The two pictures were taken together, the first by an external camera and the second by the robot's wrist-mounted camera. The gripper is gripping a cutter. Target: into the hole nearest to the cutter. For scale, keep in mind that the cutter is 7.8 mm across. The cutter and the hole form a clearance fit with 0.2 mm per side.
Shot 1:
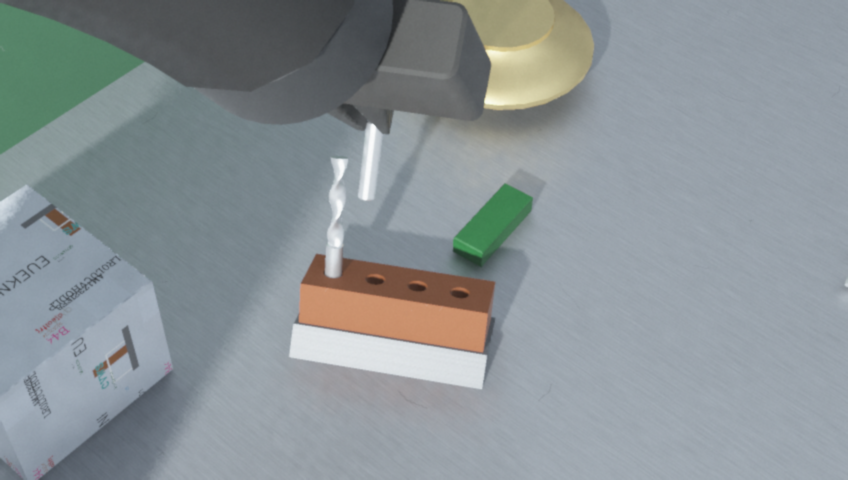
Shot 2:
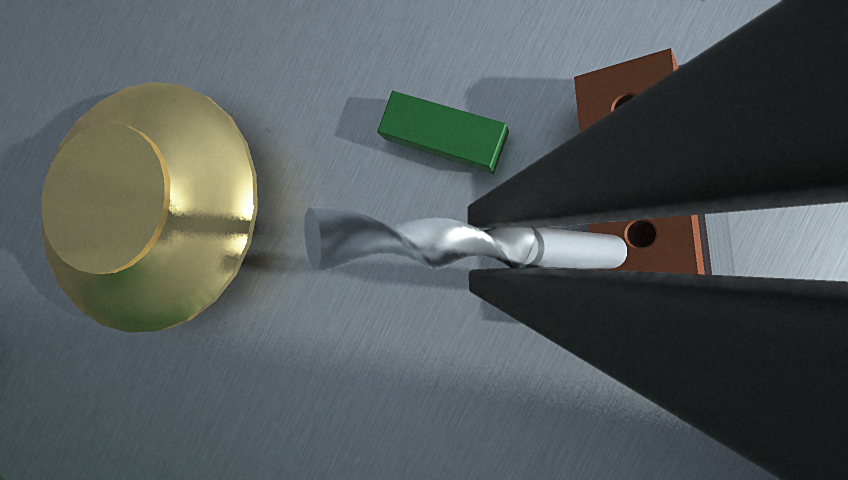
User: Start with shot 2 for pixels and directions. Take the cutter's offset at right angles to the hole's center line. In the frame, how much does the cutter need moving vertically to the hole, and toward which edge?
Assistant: 6 mm, toward the top edge
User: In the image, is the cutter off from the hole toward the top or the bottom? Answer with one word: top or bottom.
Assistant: bottom
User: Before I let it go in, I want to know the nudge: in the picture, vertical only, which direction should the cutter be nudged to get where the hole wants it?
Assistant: Up
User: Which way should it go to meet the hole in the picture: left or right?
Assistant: Left
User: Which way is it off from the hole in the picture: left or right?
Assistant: Right
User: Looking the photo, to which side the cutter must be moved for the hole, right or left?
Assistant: Left
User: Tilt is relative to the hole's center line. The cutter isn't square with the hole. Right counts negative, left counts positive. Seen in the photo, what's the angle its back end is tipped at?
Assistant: 12°
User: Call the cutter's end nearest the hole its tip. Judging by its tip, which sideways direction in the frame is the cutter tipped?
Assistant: Right
